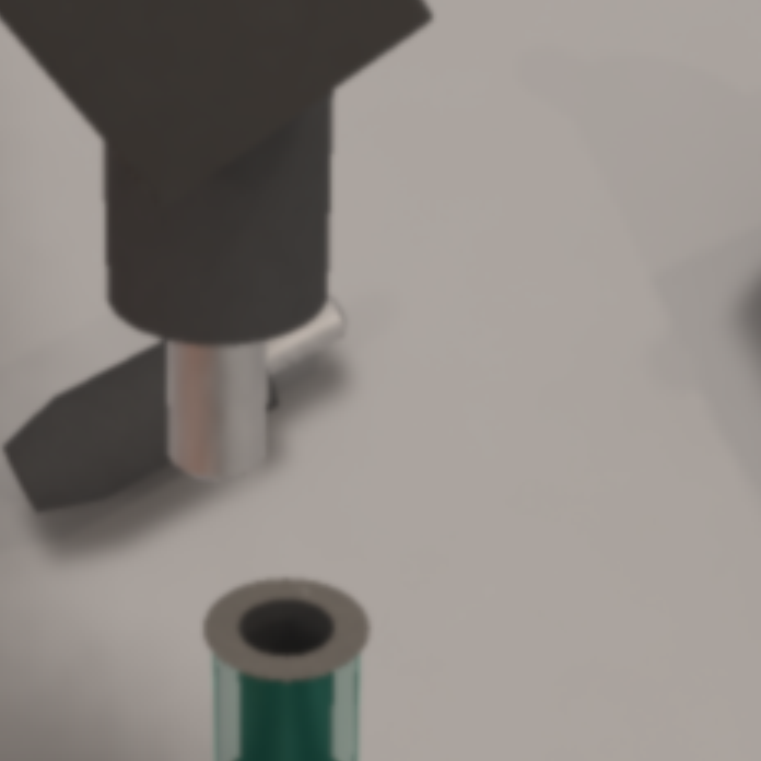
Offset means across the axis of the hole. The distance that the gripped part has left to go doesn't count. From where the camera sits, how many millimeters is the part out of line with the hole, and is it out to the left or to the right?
4 mm, to the left

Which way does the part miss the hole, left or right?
left
